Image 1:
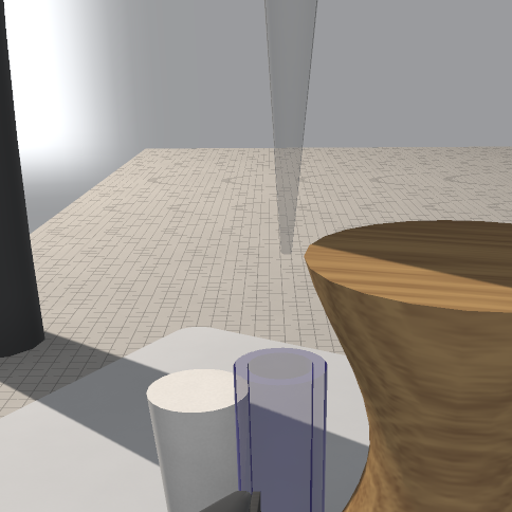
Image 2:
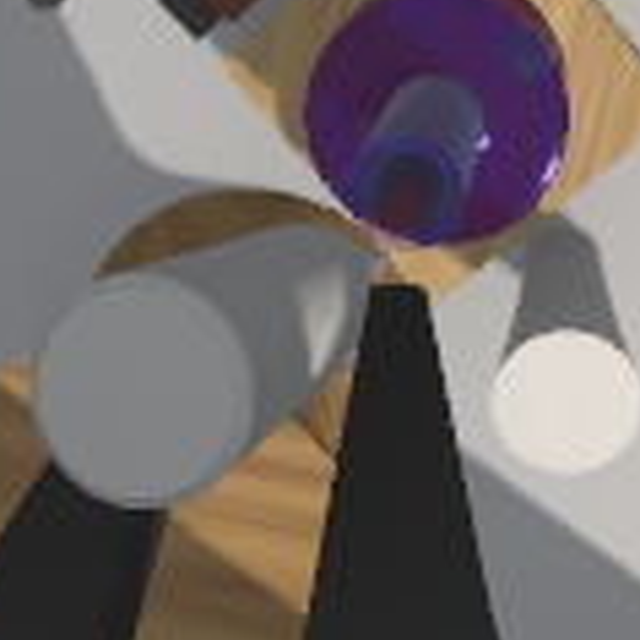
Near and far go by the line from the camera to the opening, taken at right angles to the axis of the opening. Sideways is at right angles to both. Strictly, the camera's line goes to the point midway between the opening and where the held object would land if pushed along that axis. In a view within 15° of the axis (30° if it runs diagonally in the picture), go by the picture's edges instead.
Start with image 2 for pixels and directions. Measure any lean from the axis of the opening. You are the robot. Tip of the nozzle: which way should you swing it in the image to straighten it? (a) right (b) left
b
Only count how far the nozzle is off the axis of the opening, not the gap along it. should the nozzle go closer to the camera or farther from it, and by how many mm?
closer to the camera, 4 mm
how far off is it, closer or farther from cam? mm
farther, 4 mm
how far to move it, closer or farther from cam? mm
closer, 4 mm
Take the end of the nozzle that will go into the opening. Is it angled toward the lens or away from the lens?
Away from the lens
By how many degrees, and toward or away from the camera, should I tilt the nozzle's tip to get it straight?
10 degrees, toward the camera.
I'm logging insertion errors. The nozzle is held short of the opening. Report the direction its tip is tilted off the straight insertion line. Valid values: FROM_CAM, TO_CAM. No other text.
FROM_CAM
